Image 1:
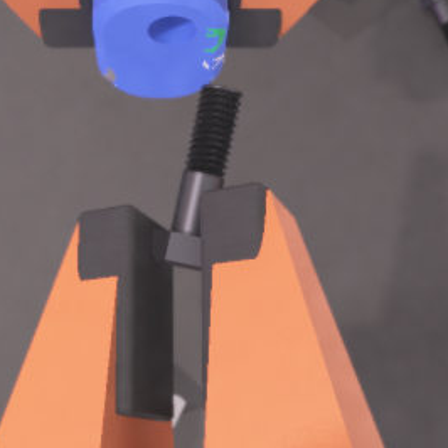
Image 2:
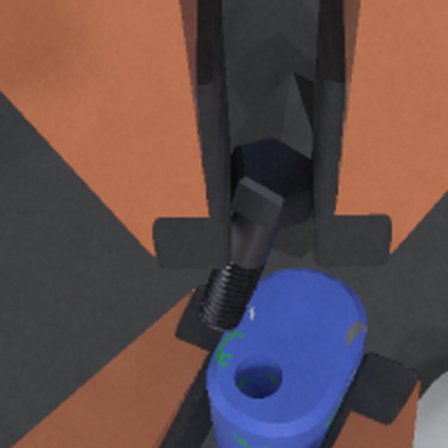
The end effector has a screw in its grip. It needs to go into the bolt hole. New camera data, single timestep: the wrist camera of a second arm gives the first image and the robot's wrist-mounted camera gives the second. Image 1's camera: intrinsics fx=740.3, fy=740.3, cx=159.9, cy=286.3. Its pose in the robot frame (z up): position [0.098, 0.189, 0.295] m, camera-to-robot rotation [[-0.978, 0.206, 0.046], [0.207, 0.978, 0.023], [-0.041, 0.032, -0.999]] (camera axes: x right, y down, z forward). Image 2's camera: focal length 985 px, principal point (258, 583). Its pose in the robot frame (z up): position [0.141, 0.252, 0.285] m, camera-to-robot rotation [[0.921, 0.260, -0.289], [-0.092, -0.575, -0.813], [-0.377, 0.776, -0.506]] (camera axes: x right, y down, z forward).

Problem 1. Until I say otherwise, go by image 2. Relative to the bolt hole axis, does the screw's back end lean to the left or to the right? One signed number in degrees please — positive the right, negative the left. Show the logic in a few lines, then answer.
Tip at (219, 315)
20 mm back along its center line: (265, 198)
If it were straight, that would be at (209, 219)
The difference has a component of 58.0 px to the right
At about 8.8 px/mm, that's 58.0 / 8.8 = 6.6 mm
Its back end leans asin(6.6 / 20) = 19° that way, so its tip points to the left
Answer: +19
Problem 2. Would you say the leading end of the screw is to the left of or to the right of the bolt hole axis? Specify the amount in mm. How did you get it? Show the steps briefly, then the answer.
Tip at (219, 315), bolt hole at (258, 376)
Gap along the axis ≈ 7.3 mm
Pushed straight in, it lands at (222, 343)
Its miss has a component of 33.5 px to the left
Scale that way ≈ 7.23 px/mm
Offset = 33.5 / 7.23 = 4.6 mm
Answer: 4.6 mm left
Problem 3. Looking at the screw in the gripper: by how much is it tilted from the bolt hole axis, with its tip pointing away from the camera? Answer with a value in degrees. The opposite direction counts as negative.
-10
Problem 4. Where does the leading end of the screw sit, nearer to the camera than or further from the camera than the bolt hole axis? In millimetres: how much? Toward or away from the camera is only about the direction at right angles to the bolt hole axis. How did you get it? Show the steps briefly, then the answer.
Image 2: tip at (219, 315), bolt hole at (258, 376)
Image 1: tip at (222, 89), bolt hole at (172, 31)
Let g be the gap along the axis, d the offset away from image 2's camera, and s the offset to the right in image 2
s ≈ -4.6 mm
In image 2 it looks 8.1 mm out along the axis: 0.47 g + 0.88 d + 0.03 s = 8.1
In image 1 it looks 7.6 mm out along the axis: 0.84 g + 0.48 d + 0.26 s = 7.6
Solving: g = 7.4 mm, d = 5.4 mm
Answer: 5.4 mm further
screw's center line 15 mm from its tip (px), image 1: (198, 199)
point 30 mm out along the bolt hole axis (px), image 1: (173, 244)
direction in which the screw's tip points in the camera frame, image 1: [0.21, -0.98, -0.07]
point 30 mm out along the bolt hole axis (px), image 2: (253, 244)
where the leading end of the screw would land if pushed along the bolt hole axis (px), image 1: (221, 41)
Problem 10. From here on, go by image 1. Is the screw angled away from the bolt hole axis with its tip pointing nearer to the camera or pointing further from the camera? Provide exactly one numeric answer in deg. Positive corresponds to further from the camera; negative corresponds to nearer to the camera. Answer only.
-18
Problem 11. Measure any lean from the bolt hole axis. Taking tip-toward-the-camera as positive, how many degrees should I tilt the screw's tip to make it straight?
-18 degrees
